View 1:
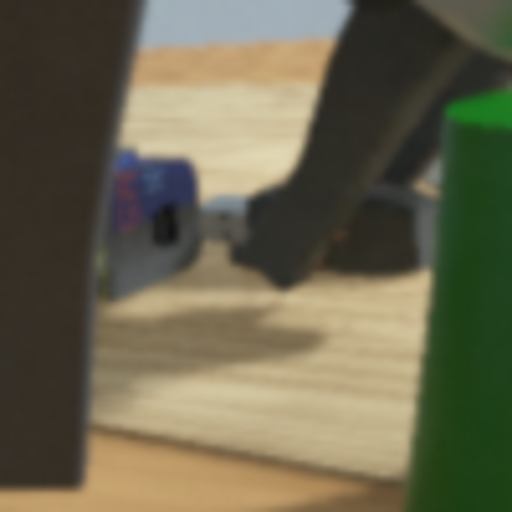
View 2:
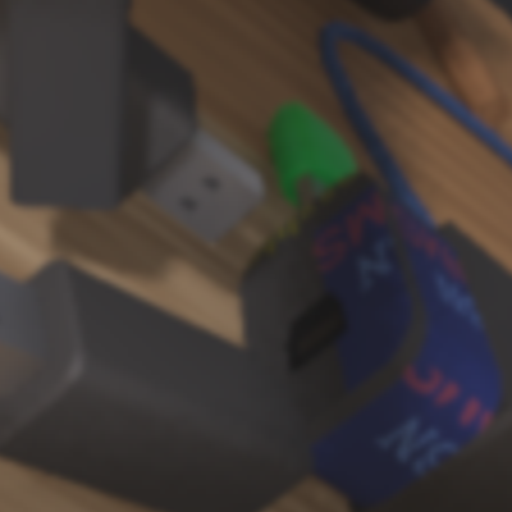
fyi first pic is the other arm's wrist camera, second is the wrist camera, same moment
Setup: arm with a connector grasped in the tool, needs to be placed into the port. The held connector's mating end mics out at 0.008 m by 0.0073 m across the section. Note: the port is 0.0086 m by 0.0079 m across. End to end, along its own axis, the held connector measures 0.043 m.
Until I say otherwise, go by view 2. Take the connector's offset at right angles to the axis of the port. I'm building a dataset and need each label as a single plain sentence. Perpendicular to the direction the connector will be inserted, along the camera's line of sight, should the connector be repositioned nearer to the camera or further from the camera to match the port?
It should be repositioned nearer to the camera.
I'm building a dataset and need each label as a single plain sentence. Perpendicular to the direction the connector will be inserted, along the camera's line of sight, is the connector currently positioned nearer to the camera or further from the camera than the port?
It is positioned further from the camera.
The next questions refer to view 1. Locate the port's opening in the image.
(165, 226)
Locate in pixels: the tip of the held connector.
(210, 219)
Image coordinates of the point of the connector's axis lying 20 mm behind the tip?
(306, 226)
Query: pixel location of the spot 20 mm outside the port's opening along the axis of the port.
(252, 232)
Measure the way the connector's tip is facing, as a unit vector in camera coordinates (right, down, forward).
[-0.79, -0.03, 0.61]
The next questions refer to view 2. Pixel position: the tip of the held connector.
(236, 204)
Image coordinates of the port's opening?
(314, 329)
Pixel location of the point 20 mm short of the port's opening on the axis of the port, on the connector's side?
(182, 230)
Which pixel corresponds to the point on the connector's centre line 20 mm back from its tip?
(98, 95)
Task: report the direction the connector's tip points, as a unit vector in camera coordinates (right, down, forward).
[0.73, 0.58, 0.37]
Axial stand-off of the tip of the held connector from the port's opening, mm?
15.0 mm
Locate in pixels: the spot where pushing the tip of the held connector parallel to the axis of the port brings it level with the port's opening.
(330, 277)
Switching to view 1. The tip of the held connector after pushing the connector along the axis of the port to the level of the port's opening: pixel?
(145, 215)
